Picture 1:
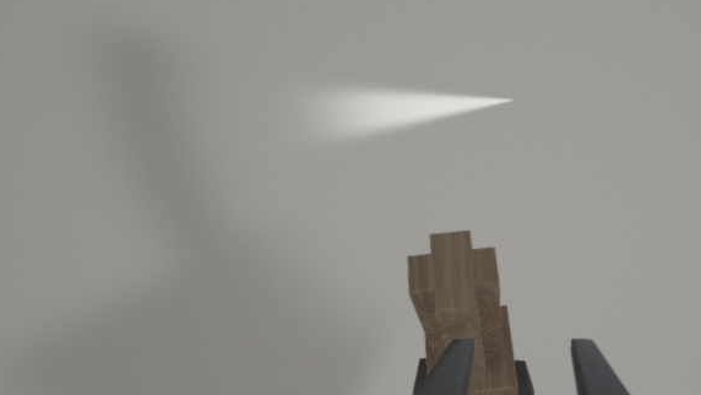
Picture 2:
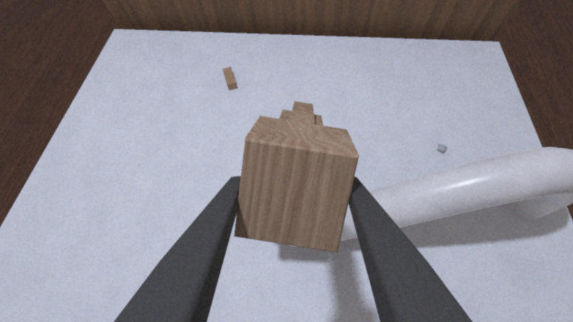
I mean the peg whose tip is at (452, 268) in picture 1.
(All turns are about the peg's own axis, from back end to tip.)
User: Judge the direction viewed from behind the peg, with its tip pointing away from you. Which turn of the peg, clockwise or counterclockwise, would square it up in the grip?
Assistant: Counterclockwise

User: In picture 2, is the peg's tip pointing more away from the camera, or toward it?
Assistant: Away

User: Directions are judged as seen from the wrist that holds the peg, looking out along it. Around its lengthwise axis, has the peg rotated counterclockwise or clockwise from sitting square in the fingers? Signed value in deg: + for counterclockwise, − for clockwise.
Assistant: -8

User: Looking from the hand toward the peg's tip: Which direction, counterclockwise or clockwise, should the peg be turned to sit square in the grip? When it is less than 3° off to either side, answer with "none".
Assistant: Counterclockwise

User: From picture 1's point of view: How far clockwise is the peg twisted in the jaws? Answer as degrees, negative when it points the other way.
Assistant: -8
